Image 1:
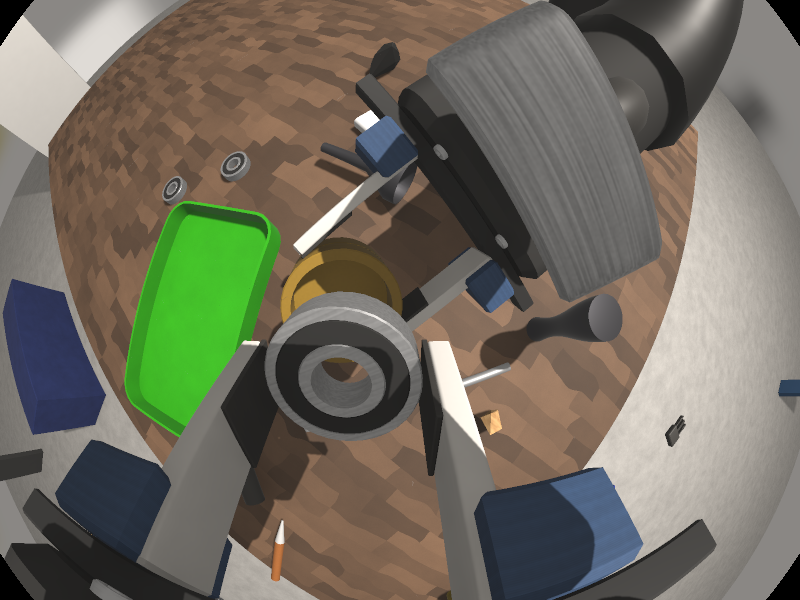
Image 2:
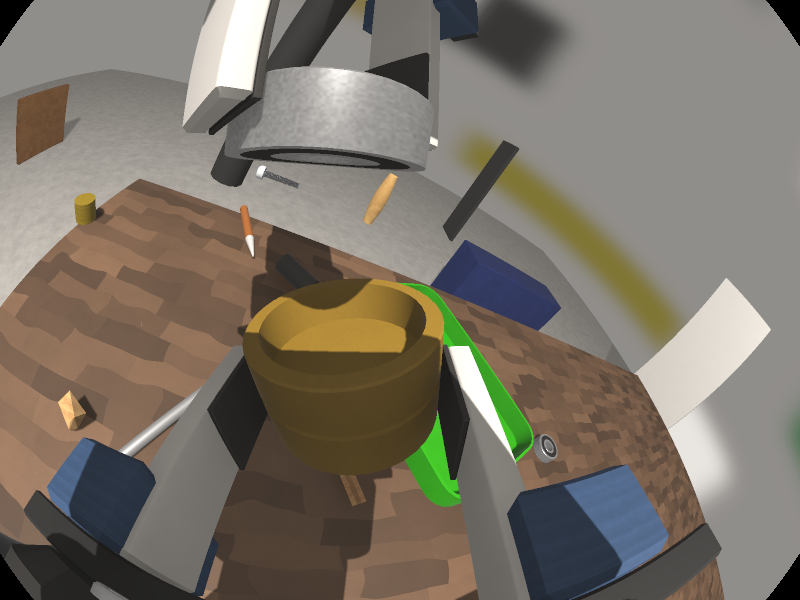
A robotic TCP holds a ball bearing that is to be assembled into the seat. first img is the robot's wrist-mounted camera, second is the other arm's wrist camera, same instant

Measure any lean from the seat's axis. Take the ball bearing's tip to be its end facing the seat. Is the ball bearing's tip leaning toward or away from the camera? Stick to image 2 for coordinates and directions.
It's leaning toward the camera.

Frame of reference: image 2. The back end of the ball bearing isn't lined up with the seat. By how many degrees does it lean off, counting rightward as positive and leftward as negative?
+10°
